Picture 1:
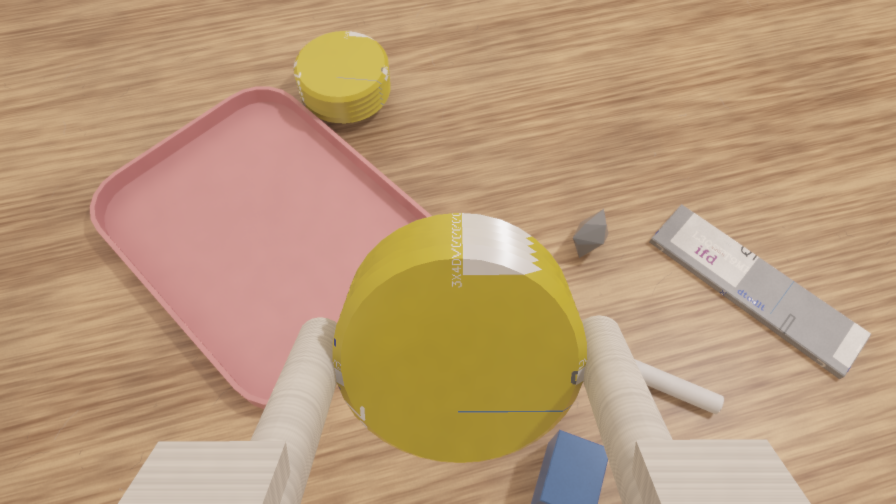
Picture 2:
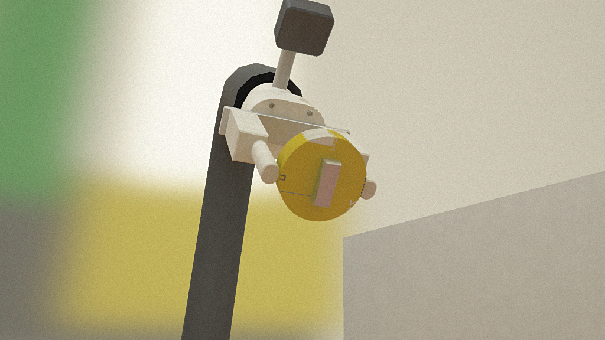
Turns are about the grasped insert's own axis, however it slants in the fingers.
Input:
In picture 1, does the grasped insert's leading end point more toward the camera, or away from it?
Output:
Away
